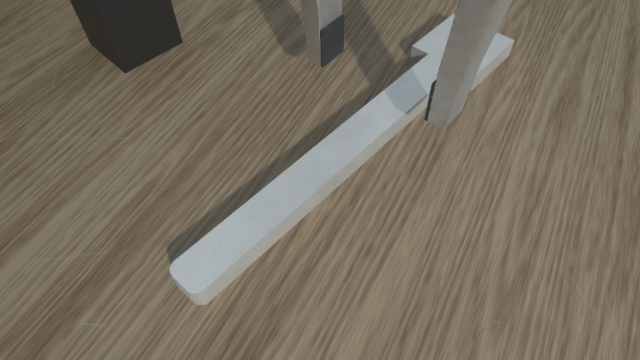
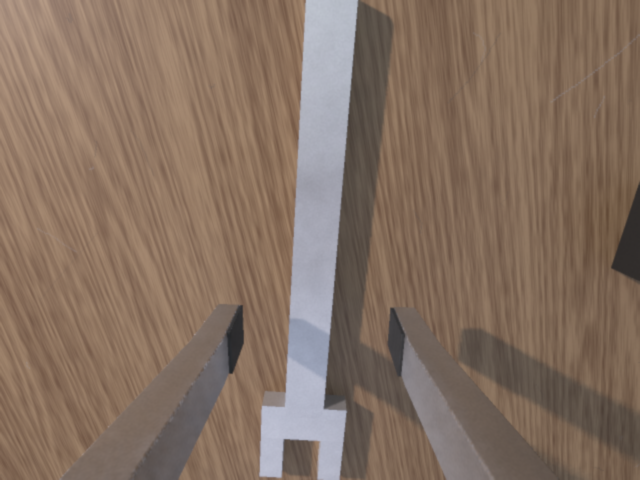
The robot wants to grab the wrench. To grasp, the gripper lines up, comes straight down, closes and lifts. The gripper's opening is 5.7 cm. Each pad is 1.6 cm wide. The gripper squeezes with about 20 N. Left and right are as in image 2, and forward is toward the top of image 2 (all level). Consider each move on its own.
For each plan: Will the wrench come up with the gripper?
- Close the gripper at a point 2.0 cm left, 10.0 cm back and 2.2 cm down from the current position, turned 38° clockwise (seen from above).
No
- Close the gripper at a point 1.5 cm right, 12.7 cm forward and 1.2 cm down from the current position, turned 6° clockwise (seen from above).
No
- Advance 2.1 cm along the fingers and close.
Yes
